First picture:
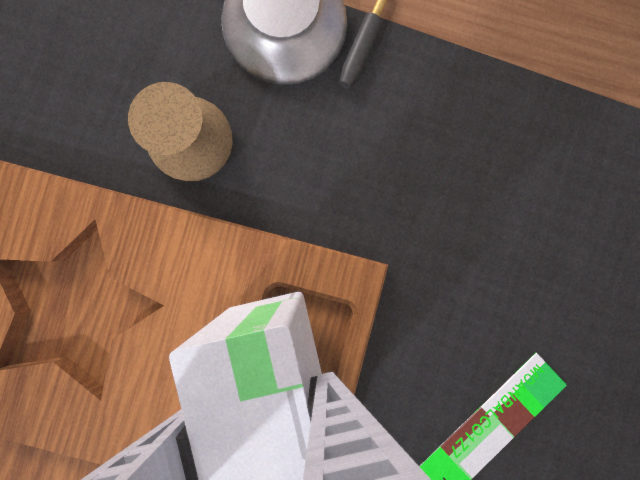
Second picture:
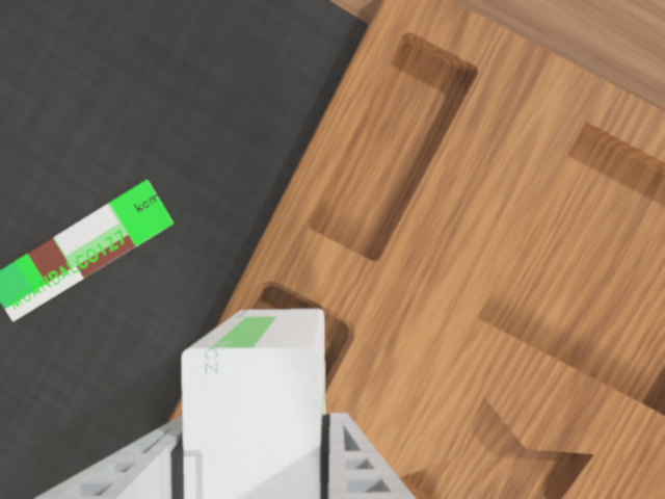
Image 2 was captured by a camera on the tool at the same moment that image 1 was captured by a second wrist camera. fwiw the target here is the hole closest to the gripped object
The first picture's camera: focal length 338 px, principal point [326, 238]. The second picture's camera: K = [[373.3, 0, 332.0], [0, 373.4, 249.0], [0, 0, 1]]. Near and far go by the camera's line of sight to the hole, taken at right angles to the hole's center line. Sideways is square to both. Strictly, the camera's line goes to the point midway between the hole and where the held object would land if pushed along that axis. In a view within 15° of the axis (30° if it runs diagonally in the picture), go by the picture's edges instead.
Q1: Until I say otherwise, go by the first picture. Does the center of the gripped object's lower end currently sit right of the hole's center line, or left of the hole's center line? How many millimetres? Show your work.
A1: Leading end at [280, 369], hole at [293, 370]
Gap along the axis ≈ 2.7 mm
Pushed straight in, it lands at [281, 367]
Its miss has a component of 12.1 px left
Scale that way ≈ 2.48 px/mm
Offset = 12.1 / 2.48 = 4.9 mm
So: Left, 4.9 mm
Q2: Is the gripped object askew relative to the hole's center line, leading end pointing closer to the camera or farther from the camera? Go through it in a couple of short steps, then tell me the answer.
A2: Leading end at [280, 369]
30 mm back along its center line: [267, 409]
If it were straight, that would be at [269, 404]
The difference has a component of 5.0 px farther from the camera
At about 3.31 px/mm, that's 5.0 / 3.31 = 1.5 mm
Its tail end leans asin(1.5 / 30) = 3° that way, so its leading end points closer to the camera
So: Closer
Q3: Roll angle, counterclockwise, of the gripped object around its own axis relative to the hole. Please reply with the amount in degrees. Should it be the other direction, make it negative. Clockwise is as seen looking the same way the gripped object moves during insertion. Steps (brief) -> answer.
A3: Across its leading end, its midline runs from [242, 378] to [318, 361]
Matched to the hole, that would run from [242, 359] to [318, 379]
So it's rolled about 28° counterclockwise
So: +28
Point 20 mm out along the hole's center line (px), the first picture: [288, 391]
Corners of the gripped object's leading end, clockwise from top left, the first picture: [225, 308], [302, 290], [335, 431], [259, 448]
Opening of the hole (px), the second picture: [270, 380]
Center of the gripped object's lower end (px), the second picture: [281, 389]
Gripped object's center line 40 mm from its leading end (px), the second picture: [259, 451]
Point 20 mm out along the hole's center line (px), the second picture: [258, 406]
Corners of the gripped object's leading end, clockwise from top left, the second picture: [236, 310], [323, 309], [325, 468], [239, 469]
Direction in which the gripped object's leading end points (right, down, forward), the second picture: [0.00, -0.02, 1.00]
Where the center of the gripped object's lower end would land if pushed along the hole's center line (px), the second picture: [282, 386]
